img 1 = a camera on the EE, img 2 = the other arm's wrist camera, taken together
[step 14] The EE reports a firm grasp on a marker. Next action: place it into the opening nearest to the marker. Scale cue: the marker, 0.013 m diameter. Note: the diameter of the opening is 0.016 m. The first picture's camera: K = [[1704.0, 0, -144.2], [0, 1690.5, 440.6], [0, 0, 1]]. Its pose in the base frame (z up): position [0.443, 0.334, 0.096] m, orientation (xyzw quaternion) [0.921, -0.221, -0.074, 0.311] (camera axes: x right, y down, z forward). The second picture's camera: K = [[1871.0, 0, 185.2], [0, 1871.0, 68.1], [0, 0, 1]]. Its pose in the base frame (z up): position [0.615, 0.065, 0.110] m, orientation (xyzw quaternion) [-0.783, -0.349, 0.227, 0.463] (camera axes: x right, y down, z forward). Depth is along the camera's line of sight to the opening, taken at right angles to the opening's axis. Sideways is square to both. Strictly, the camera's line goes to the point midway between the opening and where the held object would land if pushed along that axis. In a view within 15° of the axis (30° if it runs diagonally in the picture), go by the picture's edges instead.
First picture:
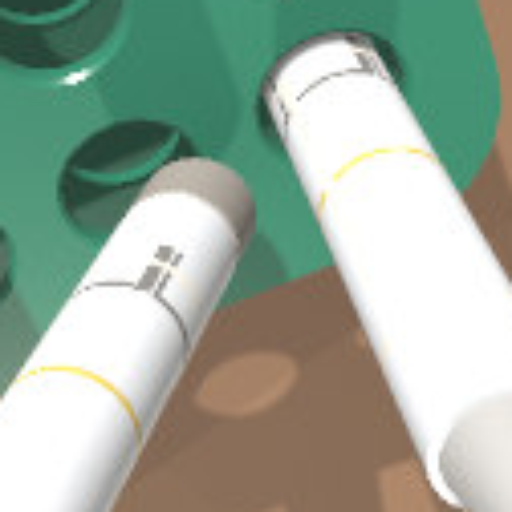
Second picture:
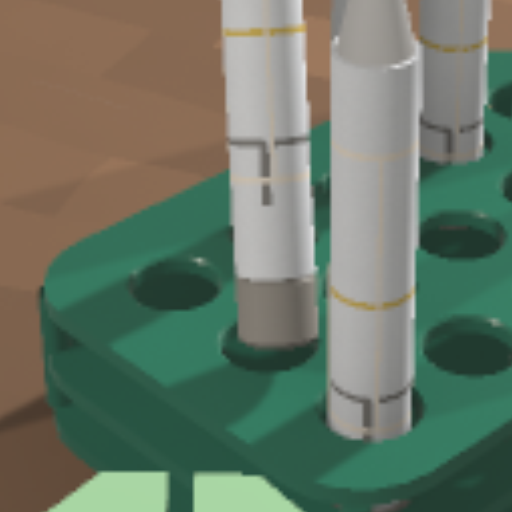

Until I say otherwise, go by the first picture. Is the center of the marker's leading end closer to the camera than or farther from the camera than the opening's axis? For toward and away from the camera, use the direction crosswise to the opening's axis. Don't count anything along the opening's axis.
farther

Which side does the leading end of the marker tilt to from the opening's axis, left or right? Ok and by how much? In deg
right, 20 degrees

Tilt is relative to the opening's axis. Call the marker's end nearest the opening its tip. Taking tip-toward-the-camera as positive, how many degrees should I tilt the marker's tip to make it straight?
12 degrees

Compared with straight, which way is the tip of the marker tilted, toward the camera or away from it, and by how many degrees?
Away from the camera, 12°
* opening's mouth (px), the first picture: x=132, y=187
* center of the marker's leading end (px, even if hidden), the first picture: x=199, y=209
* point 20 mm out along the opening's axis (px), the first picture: x=157, y=279
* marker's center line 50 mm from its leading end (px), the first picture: x=69, y=429
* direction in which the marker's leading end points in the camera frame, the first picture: [0.39, -0.50, 0.77]
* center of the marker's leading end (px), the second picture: x=279, y=341
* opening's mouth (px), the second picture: x=268, y=341
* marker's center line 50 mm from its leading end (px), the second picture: x=263, y=32
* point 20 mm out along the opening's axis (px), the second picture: x=266, y=240
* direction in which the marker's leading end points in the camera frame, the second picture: [0.05, 1.00, 0.08]
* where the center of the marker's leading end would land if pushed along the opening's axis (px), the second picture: x=279, y=365
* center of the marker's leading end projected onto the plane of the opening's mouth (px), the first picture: x=193, y=187

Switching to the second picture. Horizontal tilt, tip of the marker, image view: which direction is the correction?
Left
